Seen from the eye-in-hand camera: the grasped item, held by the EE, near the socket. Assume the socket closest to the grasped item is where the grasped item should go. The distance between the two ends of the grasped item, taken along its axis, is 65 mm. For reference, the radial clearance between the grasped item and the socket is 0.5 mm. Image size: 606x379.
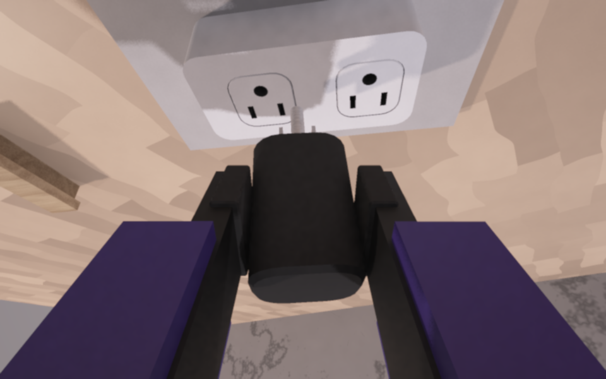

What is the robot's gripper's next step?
Swing the grasped item's rear end 2° to the left and 4° away from the viewer, pivoting on its leading end. Roll it 7° anticlockwise, as seen from its rear end. Move the grasped item 13.3 mm to the left and 4.5 mm away from the viewer. Then slide it straight in.
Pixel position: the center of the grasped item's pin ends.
(296,122)
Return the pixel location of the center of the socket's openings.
(264,102)
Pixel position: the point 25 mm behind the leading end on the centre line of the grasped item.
(300,173)
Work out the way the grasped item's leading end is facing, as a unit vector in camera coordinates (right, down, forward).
[-0.05, -0.82, 0.57]
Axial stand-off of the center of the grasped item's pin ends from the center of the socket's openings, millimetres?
14.2 mm
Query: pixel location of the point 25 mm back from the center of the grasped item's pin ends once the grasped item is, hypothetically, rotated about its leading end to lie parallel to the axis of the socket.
(297,176)
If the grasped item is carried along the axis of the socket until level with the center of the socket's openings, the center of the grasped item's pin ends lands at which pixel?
(296,95)
